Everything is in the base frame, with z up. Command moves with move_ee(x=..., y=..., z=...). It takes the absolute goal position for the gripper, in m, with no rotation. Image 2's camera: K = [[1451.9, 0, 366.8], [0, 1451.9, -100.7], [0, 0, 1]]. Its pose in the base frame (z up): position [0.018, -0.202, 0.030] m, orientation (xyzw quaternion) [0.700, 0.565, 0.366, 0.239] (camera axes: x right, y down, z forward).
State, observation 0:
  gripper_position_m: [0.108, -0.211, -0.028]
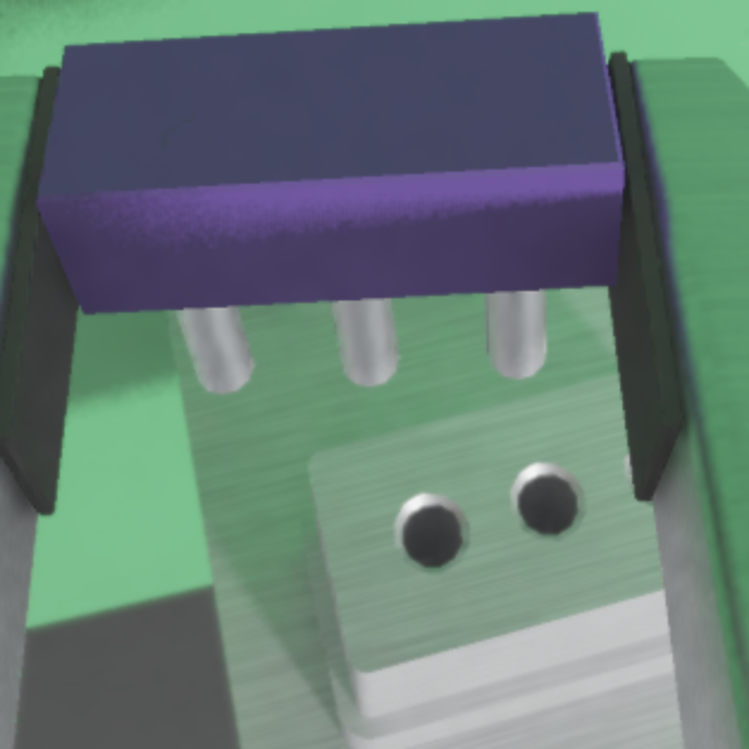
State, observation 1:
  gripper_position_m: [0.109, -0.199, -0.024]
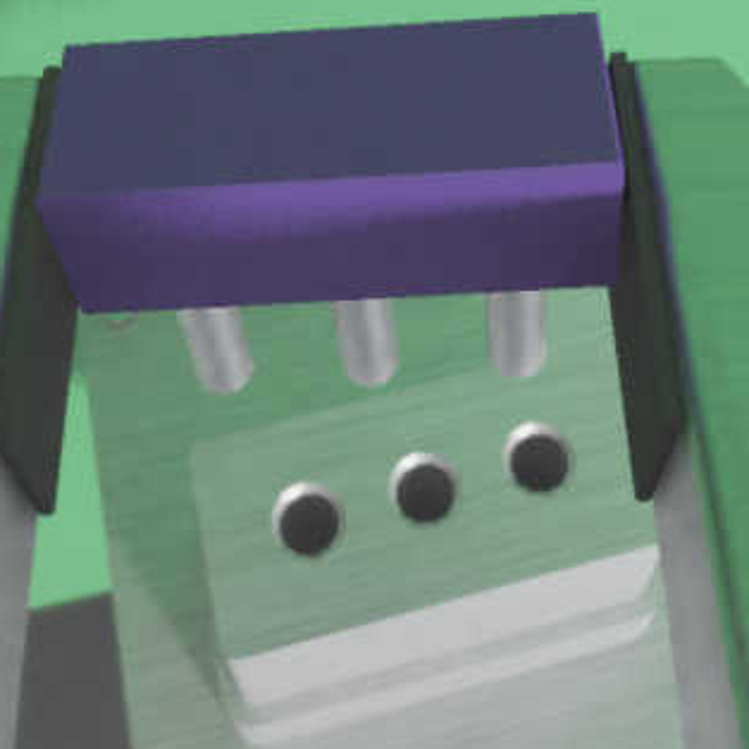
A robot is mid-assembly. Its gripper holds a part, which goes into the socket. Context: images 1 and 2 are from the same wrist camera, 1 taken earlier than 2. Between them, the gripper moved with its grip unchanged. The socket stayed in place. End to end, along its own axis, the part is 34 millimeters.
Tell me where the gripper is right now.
[0.109, -0.199, -0.024]
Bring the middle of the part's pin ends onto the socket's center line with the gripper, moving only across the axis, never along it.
move_ee(x=0.109, y=-0.194, z=-0.023)
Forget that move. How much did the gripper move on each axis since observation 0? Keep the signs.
[0.001, 0.012, 0.004]
